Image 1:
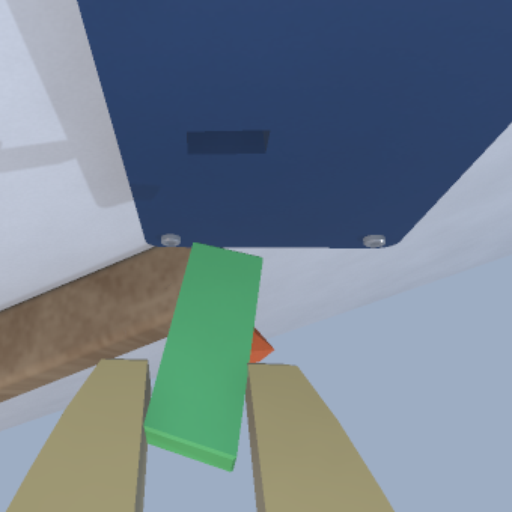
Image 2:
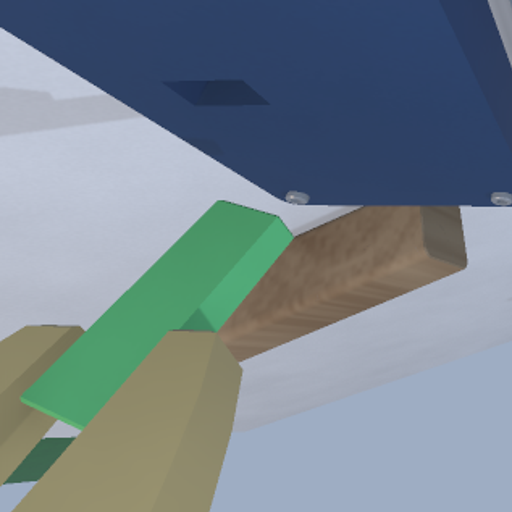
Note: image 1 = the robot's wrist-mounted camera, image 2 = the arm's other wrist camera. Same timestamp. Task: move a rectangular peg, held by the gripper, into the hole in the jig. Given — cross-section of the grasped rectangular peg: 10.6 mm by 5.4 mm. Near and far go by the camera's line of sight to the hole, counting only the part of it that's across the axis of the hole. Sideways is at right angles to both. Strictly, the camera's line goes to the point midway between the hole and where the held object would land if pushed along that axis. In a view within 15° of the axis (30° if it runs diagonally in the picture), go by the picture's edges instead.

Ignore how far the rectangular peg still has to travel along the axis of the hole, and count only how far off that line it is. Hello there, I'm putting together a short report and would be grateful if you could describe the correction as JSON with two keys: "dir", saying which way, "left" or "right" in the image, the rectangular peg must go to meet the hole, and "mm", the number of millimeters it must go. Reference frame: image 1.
{"dir": "right", "mm": 1.1}
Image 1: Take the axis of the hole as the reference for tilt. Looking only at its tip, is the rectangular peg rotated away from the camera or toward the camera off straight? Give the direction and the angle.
Away from the camera, 16°
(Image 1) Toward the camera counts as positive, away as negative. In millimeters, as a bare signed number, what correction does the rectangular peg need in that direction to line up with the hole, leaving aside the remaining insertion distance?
15.9
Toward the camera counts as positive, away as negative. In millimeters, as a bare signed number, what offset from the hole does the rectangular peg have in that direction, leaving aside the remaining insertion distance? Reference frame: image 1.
-15.9
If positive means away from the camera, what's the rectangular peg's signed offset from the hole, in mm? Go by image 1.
+15.9 mm
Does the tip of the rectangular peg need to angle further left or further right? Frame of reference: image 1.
Further left
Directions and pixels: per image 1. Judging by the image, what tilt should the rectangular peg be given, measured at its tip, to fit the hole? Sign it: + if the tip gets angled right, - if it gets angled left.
-12°
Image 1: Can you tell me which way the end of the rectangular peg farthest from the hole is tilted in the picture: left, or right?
Left
